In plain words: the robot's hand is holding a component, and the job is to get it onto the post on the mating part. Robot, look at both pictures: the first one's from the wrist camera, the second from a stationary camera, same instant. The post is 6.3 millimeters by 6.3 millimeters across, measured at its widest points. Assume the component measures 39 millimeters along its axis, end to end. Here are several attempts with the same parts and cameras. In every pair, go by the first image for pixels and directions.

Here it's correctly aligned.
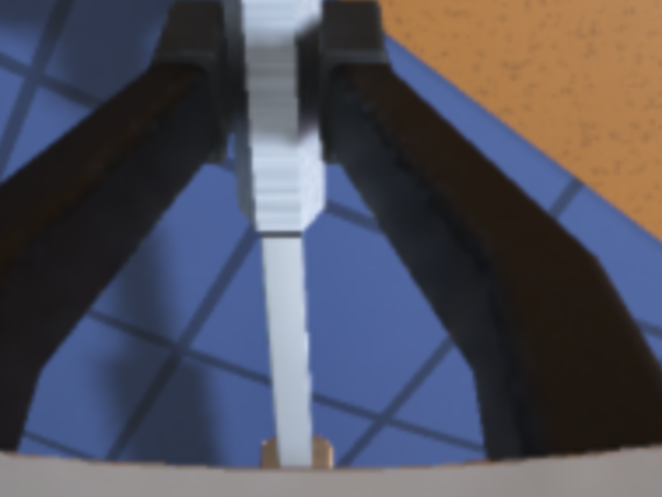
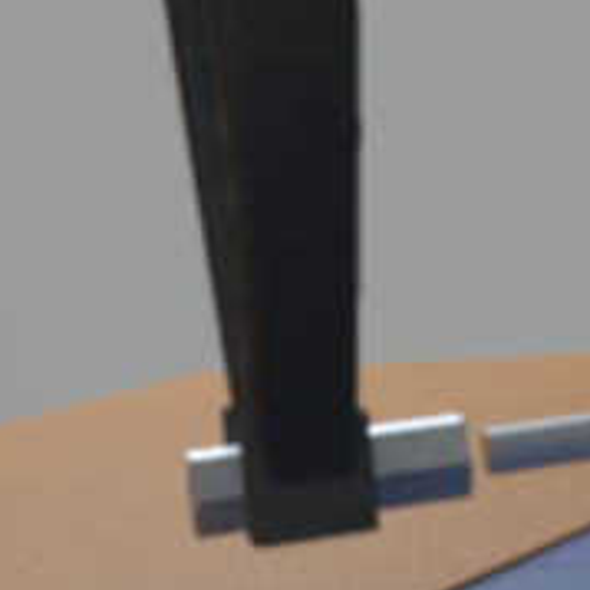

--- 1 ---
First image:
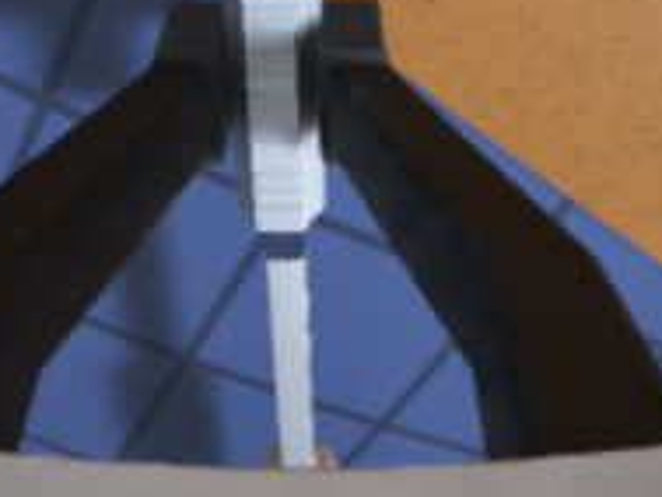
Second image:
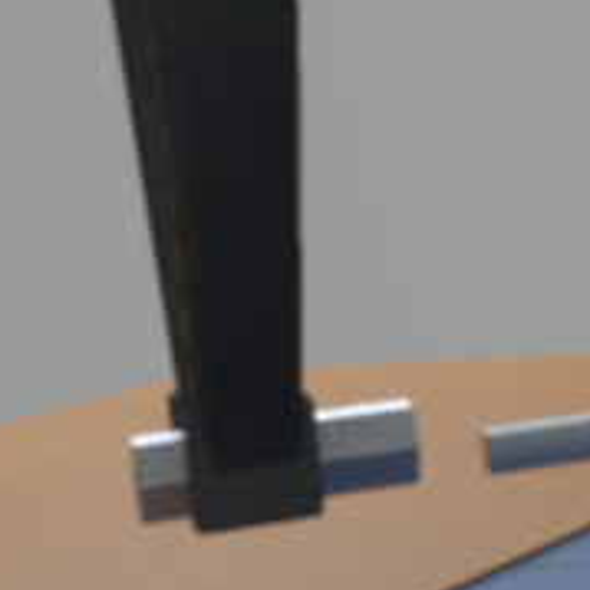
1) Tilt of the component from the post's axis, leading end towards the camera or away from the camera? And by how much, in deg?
0°
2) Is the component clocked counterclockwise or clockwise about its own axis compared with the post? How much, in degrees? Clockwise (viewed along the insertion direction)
0°
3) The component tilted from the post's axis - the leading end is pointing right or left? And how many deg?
0°
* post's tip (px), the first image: (285, 247)

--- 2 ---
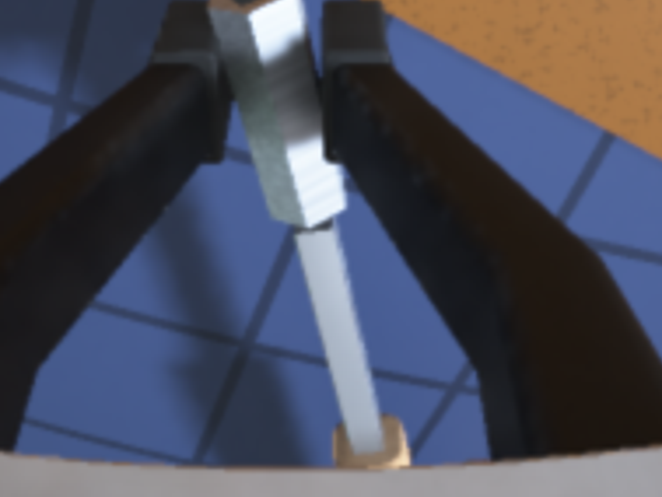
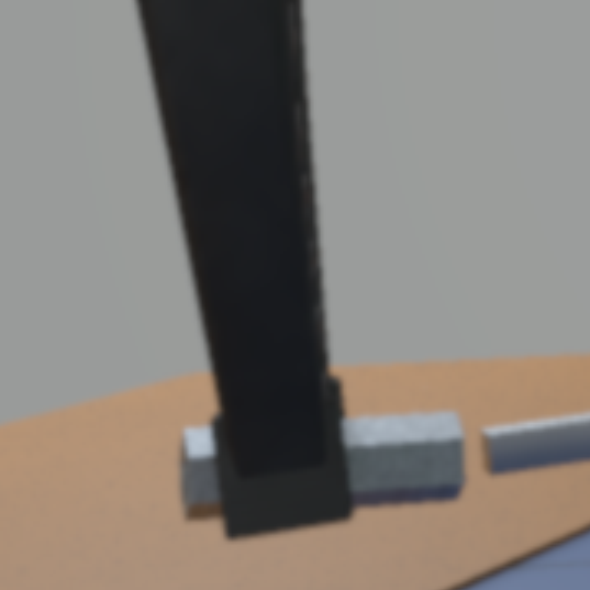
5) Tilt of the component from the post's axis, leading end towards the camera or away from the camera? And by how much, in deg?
4° away
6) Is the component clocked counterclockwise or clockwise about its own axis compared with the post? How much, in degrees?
30° counterclockwise
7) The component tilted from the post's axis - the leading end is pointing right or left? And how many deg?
1° right
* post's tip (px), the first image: (313, 219)

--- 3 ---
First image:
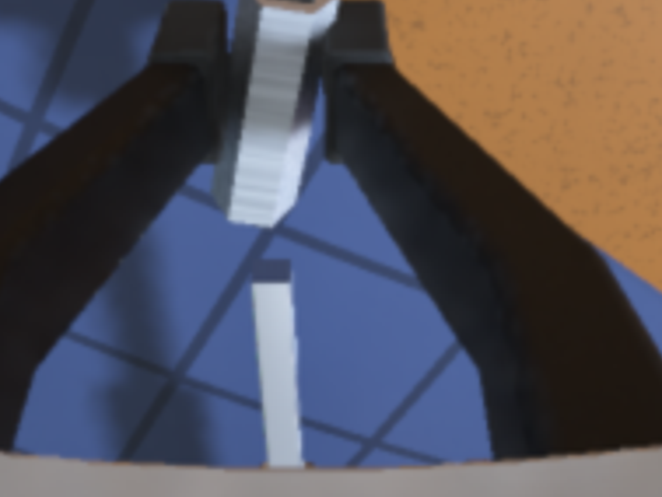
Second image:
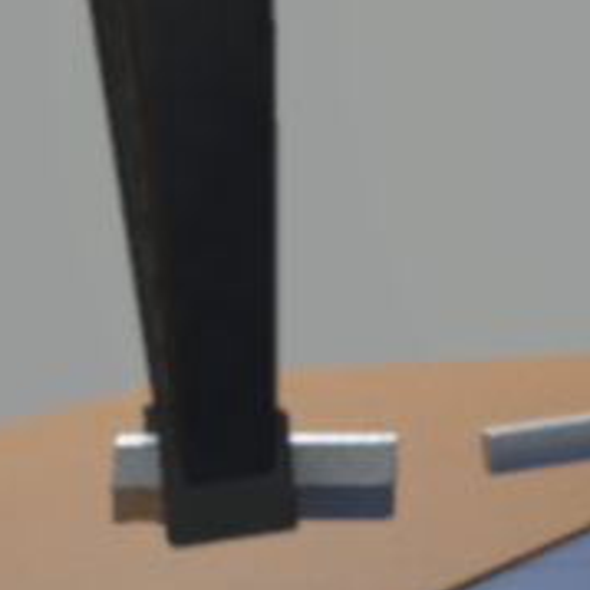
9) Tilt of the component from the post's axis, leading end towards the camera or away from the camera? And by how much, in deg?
8° away
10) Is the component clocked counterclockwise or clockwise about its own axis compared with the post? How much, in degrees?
0°
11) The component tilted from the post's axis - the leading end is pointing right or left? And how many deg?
10° left
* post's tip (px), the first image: (271, 271)

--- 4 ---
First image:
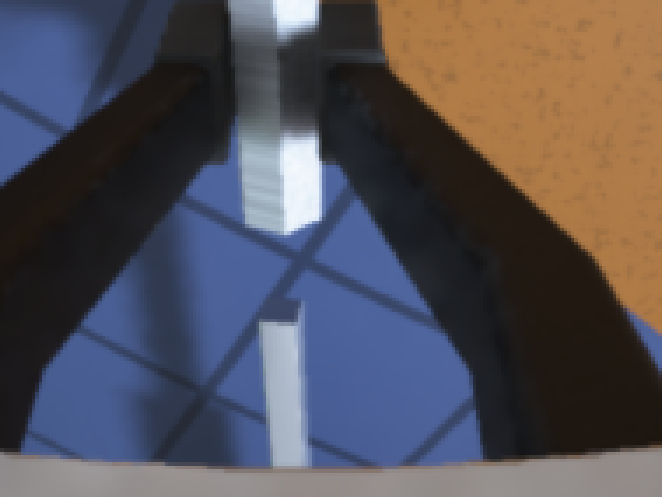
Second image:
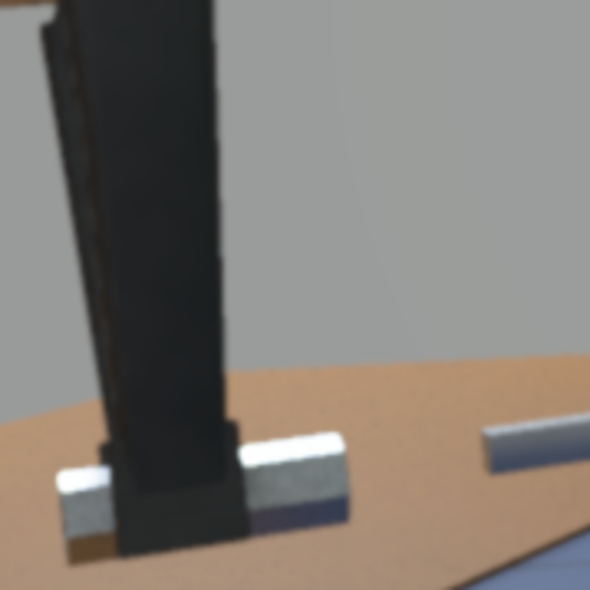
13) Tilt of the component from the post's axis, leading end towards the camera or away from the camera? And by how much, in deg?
0°
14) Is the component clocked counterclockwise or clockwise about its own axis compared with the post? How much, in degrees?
13° clockwise
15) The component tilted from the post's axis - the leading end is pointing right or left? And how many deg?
0°
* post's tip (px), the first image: (280, 310)

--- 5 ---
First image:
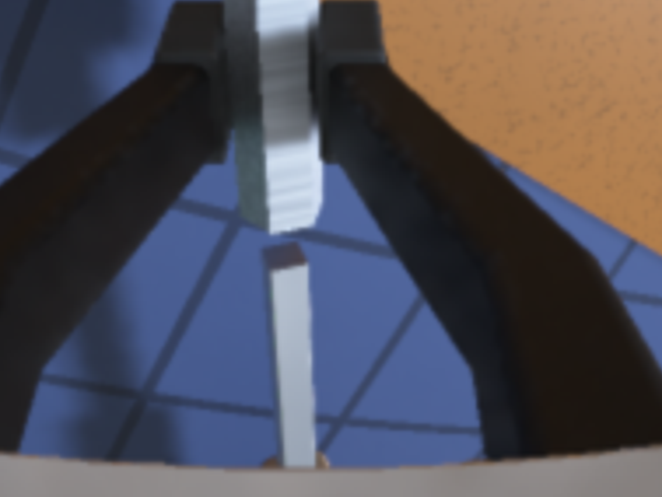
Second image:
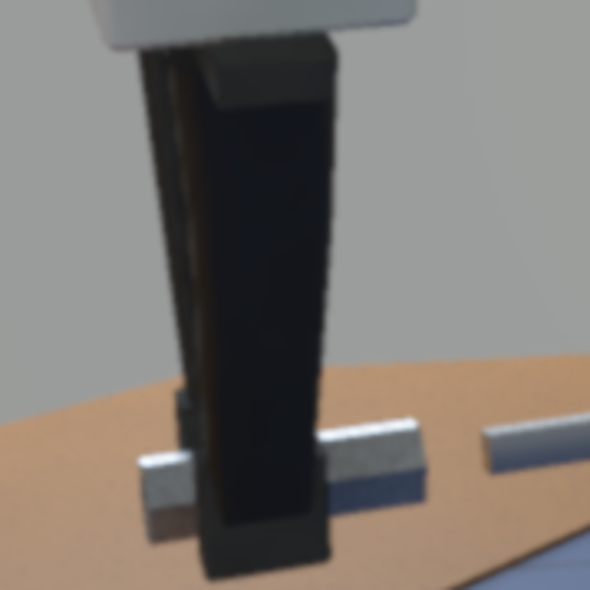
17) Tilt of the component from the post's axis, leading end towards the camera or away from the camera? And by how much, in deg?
0°
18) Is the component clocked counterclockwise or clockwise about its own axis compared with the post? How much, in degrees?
0°
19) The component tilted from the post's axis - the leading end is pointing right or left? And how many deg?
0°
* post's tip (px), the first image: (284, 256)
